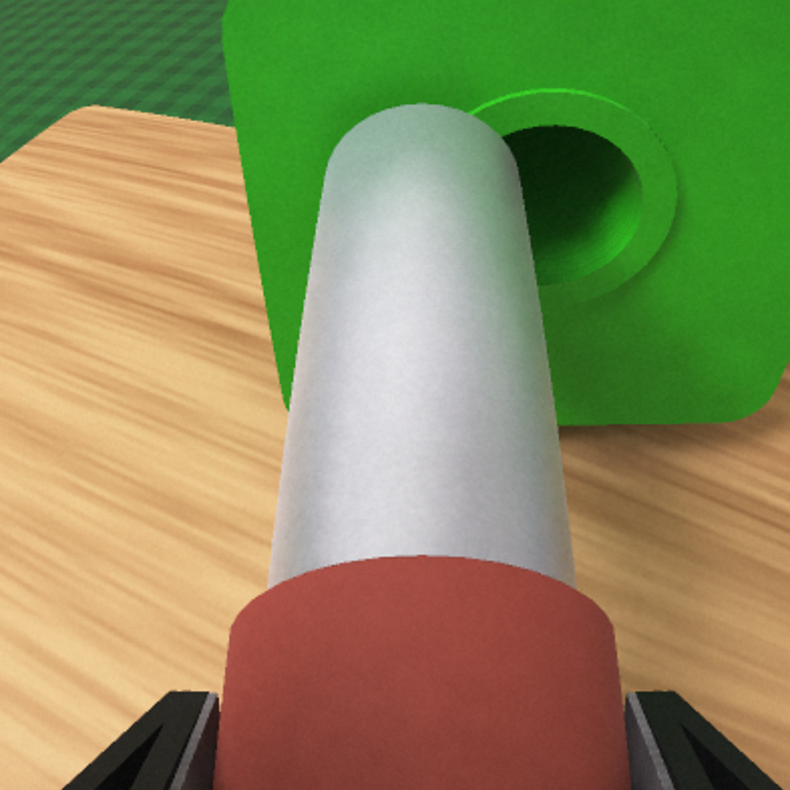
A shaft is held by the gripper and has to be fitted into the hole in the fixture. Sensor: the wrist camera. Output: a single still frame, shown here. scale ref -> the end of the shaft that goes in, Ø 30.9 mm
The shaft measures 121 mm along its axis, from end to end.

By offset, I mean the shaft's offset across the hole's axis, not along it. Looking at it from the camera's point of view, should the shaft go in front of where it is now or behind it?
behind

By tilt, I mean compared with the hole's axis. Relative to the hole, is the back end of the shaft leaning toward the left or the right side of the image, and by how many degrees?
Toward the left side, 3 degrees

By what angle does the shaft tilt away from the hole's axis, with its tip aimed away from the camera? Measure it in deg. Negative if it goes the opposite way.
1

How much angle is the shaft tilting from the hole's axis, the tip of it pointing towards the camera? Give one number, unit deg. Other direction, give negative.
-1
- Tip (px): (422, 188)
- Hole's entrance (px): (546, 210)
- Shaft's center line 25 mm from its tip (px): (422, 286)
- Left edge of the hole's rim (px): (449, 227)
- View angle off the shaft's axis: 33 degrees
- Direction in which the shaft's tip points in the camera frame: [0.00, -0.83, 0.55]
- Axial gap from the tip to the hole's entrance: 4 mm
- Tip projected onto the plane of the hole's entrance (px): (420, 174)
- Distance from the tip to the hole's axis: 23 mm
